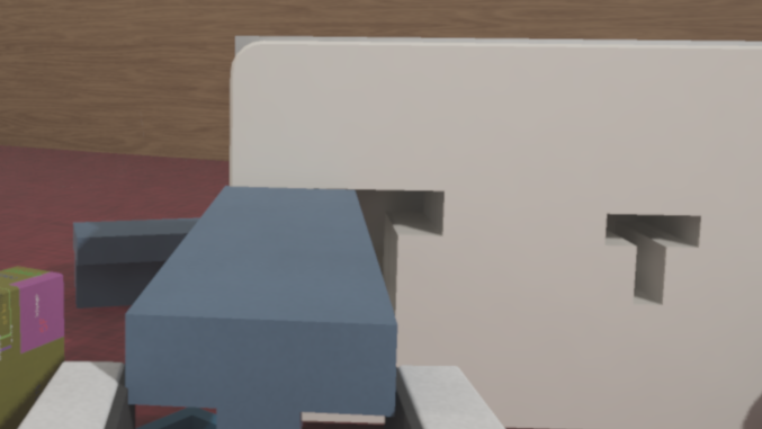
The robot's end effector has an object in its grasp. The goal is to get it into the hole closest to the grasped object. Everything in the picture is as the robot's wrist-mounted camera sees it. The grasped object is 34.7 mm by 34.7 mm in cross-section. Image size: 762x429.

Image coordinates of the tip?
(288, 251)
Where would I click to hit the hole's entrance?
(376, 253)
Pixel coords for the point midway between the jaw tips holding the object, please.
(260, 406)
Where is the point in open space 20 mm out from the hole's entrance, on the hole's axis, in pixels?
(384, 271)
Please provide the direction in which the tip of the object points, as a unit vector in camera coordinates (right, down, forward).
[0.07, -0.11, 0.99]
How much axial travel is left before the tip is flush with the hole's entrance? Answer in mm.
Can't tell exactly from nearly end-on: about 0 to 16 mm. A look from the side would settle it.
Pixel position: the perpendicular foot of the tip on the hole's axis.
(377, 255)
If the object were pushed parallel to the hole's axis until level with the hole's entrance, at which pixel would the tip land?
(288, 249)
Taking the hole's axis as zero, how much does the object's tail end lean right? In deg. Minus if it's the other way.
-1
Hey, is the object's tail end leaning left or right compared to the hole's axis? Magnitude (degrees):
Left, 1°
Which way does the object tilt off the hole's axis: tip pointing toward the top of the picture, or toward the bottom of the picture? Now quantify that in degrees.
Down, 1°
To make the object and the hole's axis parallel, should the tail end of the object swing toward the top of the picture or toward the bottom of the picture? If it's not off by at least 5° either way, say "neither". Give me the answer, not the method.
neither
